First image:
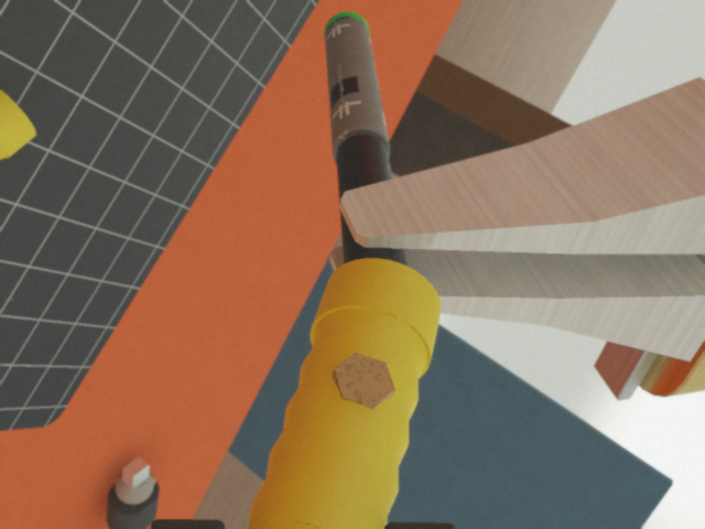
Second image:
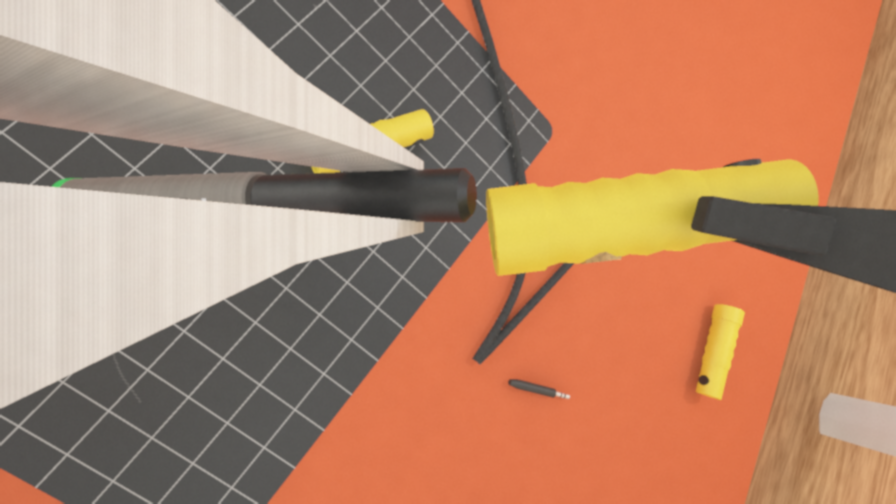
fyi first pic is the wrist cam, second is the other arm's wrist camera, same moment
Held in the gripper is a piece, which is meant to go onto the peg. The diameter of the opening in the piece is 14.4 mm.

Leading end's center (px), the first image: [383, 299]
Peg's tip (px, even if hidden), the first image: [381, 318]
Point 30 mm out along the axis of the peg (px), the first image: [396, 435]
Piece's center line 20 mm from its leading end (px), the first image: [360, 380]
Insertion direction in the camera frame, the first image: [-0.05, -0.64, 0.77]
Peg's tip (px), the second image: [472, 195]
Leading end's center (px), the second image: [491, 232]
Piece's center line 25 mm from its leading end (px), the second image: [587, 221]
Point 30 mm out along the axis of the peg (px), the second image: [592, 193]
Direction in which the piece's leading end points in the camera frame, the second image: [-0.99, 0.12, 0.02]
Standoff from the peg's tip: 5 mm
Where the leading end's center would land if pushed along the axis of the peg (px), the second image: [473, 232]
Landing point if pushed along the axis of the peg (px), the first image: [381, 283]
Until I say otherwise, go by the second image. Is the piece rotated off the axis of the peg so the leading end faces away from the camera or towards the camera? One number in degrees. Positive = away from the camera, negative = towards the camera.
-16
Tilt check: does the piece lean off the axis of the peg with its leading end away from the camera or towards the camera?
Towards
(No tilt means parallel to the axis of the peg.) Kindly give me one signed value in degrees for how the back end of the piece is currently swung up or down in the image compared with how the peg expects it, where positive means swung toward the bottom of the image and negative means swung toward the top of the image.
-7°
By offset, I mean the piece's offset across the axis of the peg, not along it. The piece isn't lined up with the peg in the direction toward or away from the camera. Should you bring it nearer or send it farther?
Nearer
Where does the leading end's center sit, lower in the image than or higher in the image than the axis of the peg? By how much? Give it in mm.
10 mm lower
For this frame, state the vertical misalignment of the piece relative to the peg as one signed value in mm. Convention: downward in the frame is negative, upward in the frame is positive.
-10 mm
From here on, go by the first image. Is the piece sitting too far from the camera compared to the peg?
No
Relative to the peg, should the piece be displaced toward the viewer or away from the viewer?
Away from the viewer
